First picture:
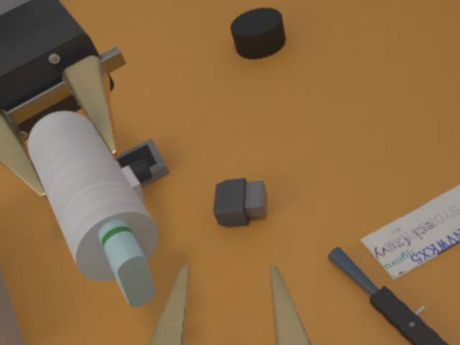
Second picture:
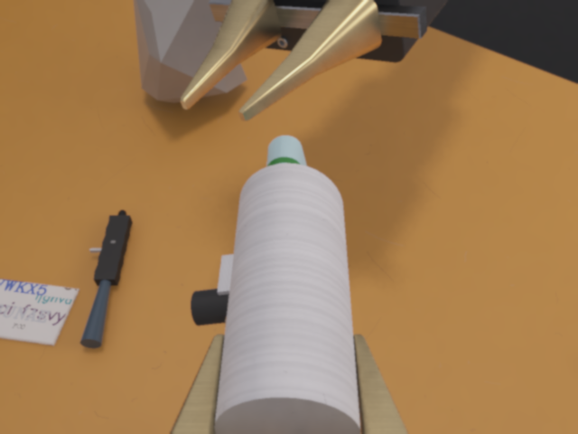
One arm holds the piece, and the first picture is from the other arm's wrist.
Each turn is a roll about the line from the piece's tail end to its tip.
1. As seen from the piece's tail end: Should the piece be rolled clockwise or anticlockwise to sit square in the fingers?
Clockwise
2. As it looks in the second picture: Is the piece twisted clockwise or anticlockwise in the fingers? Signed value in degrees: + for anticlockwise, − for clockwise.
12
